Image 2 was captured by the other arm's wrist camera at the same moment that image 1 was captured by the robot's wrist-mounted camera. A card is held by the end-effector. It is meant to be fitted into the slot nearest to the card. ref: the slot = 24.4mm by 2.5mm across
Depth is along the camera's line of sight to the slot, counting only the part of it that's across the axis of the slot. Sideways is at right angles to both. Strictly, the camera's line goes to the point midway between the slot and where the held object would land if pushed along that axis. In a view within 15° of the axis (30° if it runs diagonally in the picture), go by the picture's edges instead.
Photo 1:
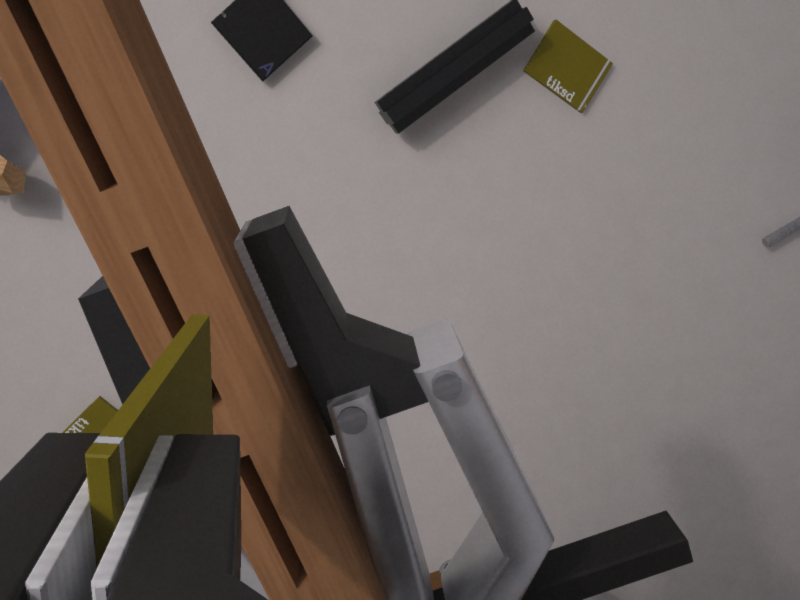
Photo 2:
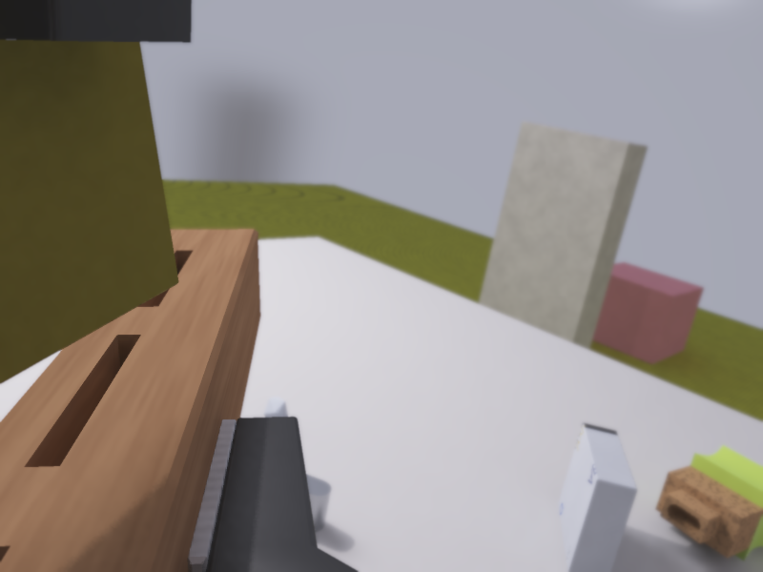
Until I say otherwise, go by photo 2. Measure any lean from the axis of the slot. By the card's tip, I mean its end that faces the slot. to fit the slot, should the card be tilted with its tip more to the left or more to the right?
left
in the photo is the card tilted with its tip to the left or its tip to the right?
right
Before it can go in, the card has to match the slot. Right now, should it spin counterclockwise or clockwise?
counterclockwise
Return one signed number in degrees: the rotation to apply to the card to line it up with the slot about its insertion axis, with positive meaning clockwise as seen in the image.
-23
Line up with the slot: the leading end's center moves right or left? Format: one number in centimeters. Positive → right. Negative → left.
+0.09
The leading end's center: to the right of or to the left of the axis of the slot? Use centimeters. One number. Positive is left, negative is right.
+0.09
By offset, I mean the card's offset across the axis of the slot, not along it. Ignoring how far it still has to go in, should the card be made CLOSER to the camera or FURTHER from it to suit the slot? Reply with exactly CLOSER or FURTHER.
FURTHER
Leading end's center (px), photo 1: (204, 402)
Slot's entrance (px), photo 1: (179, 332)
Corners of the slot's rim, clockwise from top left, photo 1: (130, 252), (147, 246), (225, 405), (208, 411)
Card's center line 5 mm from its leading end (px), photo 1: (193, 421)
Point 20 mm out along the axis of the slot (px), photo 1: (140, 397)
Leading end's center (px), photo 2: (75, 336)
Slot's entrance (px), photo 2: (93, 388)
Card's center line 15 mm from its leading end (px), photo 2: (29, 128)
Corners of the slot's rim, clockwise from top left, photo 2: (117, 334), (141, 334), (59, 466), (23, 467)
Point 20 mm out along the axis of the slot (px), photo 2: (65, 158)
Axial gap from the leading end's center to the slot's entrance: 0.81 cm
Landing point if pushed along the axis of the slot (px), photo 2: (87, 432)
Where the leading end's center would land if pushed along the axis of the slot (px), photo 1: (215, 376)
